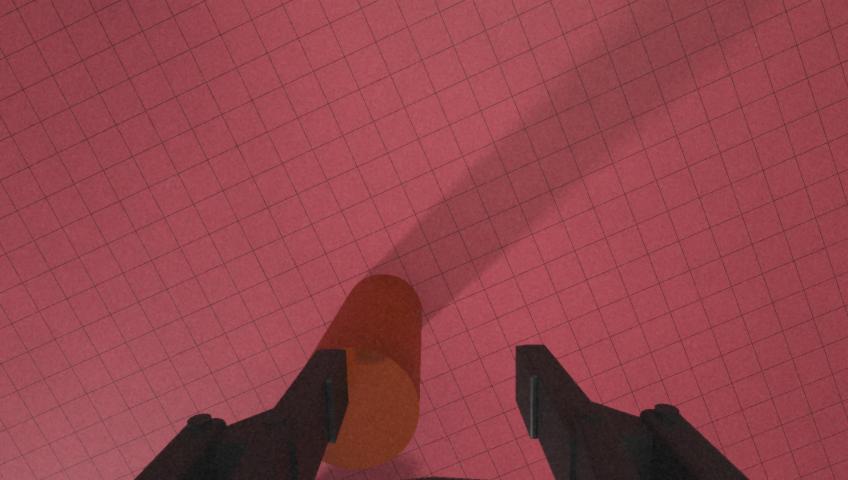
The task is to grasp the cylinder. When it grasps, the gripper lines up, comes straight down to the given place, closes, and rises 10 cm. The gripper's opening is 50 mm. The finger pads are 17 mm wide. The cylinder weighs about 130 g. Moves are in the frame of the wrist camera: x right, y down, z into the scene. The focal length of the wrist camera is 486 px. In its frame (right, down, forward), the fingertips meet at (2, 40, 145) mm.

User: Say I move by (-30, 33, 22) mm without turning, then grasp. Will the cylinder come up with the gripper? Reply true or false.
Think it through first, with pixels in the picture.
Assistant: Open fingertips: (269, 453) and (414, 450)
Their height above the table: 94 mm
Way in: clear.
The fingers overlap it by 11 mm from their tips.
They meet a corner or a slope.
That's too steep for friction to hold.
Answer: false

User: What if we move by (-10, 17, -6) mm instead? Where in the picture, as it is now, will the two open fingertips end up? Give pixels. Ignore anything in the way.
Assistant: (310, 441) and (485, 437)

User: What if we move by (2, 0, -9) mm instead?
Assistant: (348, 385) and (526, 381)

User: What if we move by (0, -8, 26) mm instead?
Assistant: (359, 332) and (501, 329)
